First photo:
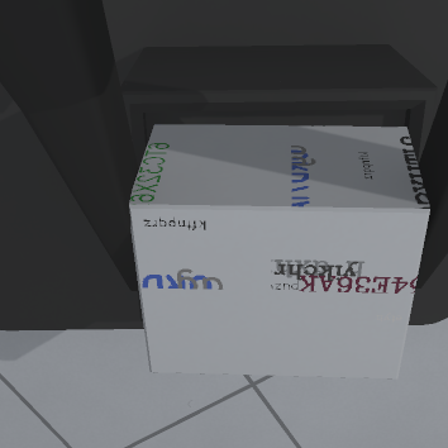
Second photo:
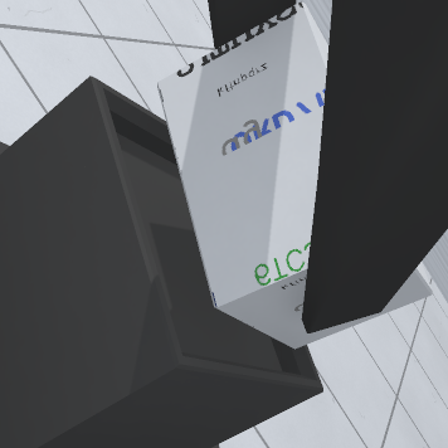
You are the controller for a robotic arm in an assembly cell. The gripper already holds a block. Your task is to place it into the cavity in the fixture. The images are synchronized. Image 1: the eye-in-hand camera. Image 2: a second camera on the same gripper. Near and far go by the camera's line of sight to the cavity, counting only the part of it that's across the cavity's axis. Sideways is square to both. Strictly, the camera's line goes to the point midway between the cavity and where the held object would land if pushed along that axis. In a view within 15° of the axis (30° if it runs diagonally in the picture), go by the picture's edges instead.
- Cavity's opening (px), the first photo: (275, 216)
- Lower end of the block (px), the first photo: (277, 209)
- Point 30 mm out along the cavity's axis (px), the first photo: (288, 304)
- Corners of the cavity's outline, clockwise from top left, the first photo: (141, 115), (413, 111), (389, 302), (157, 305)
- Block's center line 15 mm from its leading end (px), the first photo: (275, 265)
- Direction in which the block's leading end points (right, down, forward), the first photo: [0.05, -0.68, 0.73]
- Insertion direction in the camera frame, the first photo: [-0.01, -0.55, 0.83]
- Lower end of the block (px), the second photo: (227, 224)
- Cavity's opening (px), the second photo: (216, 242)
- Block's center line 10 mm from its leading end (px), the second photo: (287, 195)
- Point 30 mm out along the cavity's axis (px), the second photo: (383, 133)
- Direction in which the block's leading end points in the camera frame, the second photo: [-0.88, 0.37, 0.30]
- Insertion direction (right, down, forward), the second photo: [-0.79, 0.46, 0.41]
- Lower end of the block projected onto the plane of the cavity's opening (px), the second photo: (206, 238)
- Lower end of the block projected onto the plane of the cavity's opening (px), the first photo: (275, 200)

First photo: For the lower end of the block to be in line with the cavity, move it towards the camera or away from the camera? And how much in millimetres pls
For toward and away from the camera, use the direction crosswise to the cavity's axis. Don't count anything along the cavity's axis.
3 mm away

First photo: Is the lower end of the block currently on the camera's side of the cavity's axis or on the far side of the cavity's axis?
Camera's side

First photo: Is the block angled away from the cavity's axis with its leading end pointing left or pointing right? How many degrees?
5 degrees right

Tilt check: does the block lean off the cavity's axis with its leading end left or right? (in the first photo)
Right

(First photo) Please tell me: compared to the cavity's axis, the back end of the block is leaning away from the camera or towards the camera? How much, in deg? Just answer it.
8 degrees away
